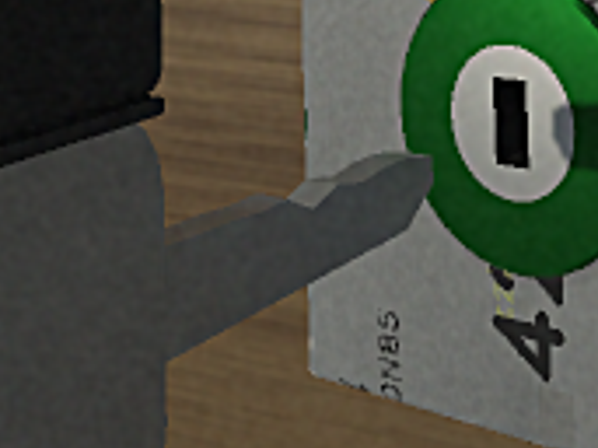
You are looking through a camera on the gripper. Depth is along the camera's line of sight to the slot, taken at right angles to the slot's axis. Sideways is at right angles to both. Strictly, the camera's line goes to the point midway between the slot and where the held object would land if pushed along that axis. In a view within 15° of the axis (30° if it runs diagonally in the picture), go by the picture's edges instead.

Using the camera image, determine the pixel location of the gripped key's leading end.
(418, 167)
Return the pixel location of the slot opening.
(511, 122)
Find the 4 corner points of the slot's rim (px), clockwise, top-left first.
(493, 76), (526, 80), (529, 169), (496, 163)
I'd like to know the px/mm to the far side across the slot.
9.6
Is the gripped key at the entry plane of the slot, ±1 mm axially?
no
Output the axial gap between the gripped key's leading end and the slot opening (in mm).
12 mm
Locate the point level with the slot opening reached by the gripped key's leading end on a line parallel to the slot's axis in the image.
(511, 122)
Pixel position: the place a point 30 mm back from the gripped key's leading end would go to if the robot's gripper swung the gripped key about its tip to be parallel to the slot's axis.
(37, 350)
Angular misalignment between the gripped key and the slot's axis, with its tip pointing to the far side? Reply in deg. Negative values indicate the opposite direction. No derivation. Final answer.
0
